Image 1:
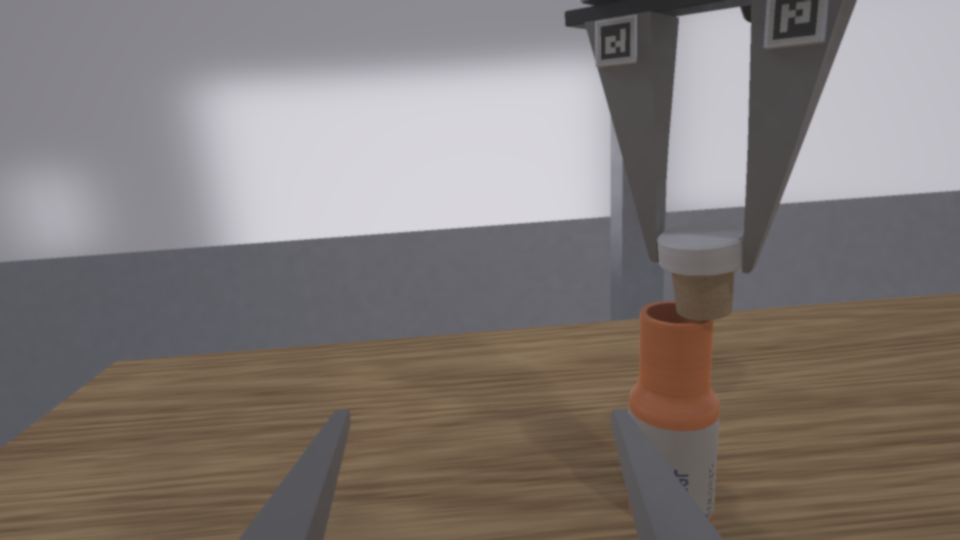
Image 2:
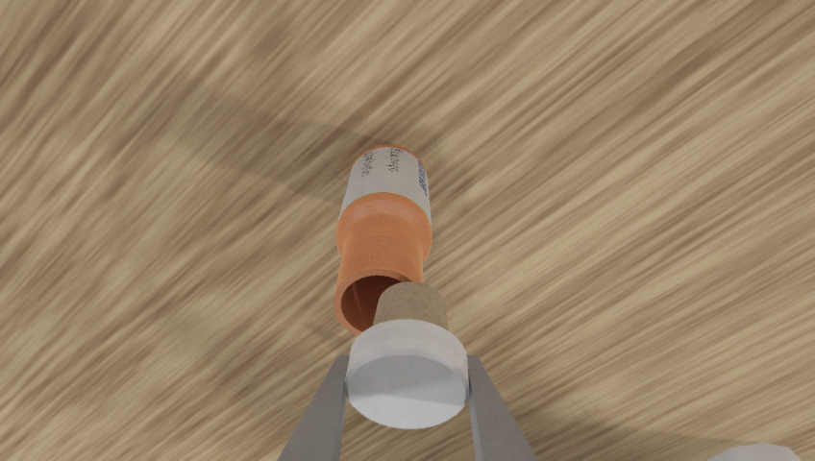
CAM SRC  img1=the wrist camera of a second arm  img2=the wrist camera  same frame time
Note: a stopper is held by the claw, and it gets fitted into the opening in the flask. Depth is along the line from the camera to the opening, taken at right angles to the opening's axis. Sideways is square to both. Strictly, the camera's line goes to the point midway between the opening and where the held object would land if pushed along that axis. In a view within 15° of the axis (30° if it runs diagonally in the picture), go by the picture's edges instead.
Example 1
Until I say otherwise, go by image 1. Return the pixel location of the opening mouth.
x=676, y=312
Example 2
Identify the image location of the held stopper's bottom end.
x=703, y=309
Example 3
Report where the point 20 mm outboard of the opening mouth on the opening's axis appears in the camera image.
x=677, y=268
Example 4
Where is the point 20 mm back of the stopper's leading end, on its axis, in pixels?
x=702, y=264
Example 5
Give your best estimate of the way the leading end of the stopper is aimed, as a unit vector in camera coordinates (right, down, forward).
[0.16, 0.94, 0.31]
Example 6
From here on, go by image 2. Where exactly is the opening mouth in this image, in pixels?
x=378, y=306
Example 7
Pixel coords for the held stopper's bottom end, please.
x=411, y=307
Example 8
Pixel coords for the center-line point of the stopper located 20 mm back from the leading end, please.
x=408, y=355
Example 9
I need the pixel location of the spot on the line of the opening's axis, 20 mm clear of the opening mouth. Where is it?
x=375, y=349
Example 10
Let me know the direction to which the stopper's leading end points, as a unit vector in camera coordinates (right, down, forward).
[0.05, -0.58, 0.82]
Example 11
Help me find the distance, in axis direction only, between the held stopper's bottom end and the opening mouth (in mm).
2.8
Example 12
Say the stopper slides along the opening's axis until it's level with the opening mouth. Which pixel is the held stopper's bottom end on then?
x=411, y=301
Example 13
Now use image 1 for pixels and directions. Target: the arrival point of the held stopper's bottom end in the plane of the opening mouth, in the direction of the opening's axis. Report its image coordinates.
x=703, y=315
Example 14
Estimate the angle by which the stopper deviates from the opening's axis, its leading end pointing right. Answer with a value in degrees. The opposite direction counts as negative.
+4.3
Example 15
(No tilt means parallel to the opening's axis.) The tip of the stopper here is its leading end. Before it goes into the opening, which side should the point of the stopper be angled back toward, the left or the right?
It should be angled back toward the left.
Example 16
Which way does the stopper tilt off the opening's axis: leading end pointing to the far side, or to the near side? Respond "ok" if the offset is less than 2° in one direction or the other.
Far side
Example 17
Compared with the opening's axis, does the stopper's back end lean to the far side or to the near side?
Near side
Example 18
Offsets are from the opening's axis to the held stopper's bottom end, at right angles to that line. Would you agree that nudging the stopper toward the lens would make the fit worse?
Yes
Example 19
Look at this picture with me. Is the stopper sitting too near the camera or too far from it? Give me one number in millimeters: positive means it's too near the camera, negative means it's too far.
+1.6 mm
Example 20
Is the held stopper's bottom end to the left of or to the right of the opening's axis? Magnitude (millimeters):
10.9 mm right
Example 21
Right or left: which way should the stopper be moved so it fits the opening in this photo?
left
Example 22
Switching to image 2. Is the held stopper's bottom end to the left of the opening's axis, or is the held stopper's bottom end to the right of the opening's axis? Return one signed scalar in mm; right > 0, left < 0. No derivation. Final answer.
+10.7
